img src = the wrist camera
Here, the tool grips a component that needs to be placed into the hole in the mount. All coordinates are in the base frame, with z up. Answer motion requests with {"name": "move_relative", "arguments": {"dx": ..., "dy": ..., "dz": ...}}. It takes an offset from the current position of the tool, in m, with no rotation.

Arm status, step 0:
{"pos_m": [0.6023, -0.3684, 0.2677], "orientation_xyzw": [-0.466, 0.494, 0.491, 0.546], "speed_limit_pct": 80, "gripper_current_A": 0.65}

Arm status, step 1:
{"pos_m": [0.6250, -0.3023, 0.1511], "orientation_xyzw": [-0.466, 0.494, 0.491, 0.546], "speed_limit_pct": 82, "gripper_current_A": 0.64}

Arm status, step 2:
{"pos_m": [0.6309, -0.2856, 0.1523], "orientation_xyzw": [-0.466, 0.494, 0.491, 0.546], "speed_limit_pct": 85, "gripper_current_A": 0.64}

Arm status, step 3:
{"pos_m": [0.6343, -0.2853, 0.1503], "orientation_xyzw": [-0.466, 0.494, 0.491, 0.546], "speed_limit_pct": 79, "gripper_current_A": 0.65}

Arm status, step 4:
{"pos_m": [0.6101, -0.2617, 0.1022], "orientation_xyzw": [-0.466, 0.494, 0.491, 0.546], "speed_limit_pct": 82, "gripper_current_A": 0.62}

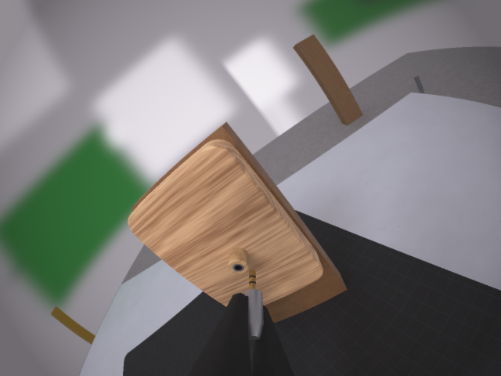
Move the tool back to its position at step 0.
{"name": "move_relative", "arguments": {"dx": -0.0078, "dy": -0.1067, "dz": 0.1655}}
